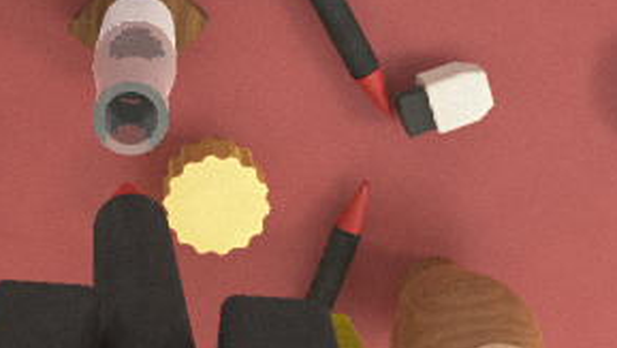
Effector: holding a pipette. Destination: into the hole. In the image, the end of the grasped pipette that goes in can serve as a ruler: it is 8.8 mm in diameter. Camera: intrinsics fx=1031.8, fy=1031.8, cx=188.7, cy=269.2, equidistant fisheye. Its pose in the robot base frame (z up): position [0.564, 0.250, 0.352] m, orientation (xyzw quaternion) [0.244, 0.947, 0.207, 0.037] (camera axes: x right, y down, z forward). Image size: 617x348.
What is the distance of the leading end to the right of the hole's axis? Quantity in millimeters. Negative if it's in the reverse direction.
0.3
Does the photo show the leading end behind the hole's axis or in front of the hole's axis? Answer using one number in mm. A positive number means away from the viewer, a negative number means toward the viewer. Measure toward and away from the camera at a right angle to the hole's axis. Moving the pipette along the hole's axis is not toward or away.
-5.6
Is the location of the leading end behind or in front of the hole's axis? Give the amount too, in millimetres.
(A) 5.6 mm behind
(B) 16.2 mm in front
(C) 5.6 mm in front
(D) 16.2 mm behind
C
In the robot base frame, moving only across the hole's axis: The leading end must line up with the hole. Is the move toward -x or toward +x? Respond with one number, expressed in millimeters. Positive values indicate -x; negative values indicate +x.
-3.3
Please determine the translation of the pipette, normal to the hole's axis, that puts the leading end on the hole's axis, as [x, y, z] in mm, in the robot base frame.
[3.3, 4.5, 0.0]
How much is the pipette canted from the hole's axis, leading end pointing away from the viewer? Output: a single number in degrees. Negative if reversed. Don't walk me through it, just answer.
3
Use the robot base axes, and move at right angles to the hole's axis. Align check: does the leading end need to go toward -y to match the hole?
No
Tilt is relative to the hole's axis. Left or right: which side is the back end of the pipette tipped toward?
Right
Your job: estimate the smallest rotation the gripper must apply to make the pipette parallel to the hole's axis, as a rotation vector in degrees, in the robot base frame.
[-1, 4, 0]
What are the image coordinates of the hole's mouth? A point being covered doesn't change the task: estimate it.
(130,118)
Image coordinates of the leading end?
(126,188)
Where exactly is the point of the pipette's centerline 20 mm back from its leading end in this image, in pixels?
(132,236)
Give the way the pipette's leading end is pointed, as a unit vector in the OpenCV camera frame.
[-0.09, -0.37, 0.93]
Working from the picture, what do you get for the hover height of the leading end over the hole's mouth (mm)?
55.4
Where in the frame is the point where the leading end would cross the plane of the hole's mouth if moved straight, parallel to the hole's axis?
(134,90)
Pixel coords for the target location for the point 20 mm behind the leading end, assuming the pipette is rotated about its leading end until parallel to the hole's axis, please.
(122,243)
